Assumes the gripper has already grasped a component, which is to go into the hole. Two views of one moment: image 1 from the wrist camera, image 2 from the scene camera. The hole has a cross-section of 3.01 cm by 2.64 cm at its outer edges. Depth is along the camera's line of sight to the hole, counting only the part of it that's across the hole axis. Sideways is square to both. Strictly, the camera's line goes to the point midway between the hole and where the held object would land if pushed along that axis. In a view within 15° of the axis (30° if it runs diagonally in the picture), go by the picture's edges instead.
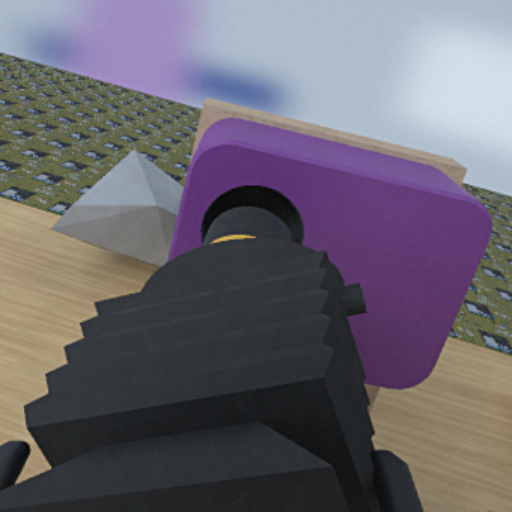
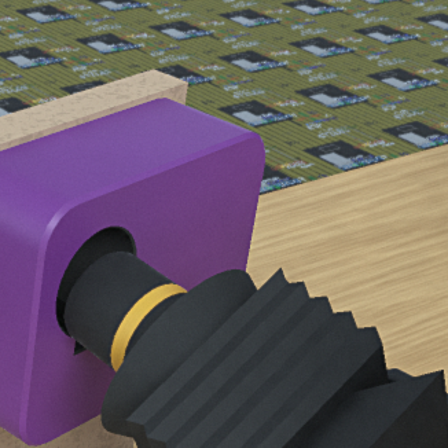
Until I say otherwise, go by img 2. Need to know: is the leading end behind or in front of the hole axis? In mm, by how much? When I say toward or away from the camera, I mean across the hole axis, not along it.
Behind, 1 mm
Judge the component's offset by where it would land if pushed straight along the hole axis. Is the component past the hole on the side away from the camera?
Yes
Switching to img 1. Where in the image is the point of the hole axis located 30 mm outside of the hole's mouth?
[251, 301]
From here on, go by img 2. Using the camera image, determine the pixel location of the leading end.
[100, 294]
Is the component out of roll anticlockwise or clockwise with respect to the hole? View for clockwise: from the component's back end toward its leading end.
Anticlockwise
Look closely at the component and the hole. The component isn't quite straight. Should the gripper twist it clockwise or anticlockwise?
clockwise
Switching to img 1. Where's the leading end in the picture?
[250, 244]
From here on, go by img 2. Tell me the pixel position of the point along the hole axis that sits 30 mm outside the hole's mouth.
[206, 340]
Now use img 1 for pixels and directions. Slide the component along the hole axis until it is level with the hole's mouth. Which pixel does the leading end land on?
[250, 241]
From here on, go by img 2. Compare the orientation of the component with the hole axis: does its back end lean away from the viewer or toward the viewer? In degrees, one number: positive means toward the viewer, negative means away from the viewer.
1
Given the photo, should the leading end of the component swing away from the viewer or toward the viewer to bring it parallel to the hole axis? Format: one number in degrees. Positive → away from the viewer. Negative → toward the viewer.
-1
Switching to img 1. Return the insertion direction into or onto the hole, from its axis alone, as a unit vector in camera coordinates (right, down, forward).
[0.00, -0.27, 0.96]
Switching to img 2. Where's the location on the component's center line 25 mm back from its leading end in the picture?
[182, 354]
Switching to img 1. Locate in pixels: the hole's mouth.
[252, 233]
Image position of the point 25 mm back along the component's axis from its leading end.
[236, 306]
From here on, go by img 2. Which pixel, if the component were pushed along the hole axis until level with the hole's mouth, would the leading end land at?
[95, 291]
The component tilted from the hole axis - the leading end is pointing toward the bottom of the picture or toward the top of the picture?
Up
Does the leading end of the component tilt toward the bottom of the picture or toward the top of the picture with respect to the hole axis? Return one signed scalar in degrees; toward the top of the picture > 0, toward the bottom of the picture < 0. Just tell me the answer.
7
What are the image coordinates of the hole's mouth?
[97, 282]
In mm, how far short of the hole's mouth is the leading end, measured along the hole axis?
1 mm
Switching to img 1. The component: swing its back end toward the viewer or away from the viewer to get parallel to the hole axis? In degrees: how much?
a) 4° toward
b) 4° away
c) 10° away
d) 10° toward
a
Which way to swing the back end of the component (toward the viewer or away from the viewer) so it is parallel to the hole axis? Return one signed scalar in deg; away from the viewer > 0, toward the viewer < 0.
-4
